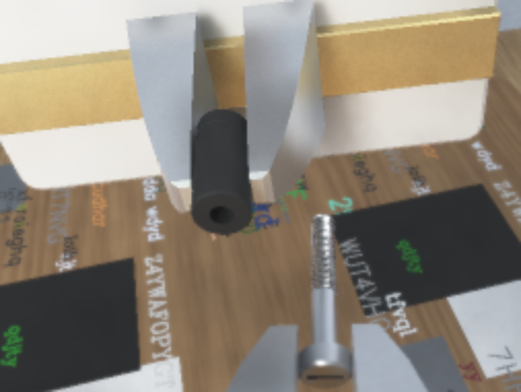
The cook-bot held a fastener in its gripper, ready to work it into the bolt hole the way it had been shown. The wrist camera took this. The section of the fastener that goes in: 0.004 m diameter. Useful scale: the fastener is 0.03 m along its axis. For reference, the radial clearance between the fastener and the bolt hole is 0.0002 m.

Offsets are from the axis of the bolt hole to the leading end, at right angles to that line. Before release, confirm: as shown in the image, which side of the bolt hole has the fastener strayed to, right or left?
Right

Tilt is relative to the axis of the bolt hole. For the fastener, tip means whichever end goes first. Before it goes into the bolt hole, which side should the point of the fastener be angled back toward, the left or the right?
It should be angled back toward the left.

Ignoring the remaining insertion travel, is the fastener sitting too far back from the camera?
No.
